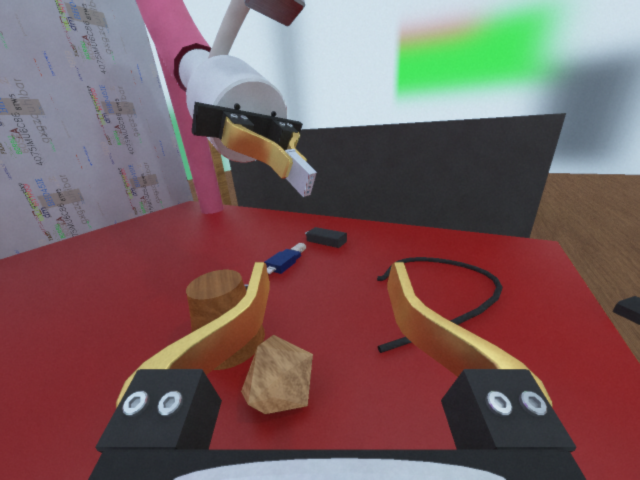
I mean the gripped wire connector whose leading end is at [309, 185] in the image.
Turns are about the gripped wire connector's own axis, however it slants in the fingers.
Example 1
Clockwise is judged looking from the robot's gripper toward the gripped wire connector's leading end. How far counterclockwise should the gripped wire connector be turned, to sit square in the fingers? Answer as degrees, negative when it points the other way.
+11
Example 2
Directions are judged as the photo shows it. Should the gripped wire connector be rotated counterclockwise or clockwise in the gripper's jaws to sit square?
Clockwise
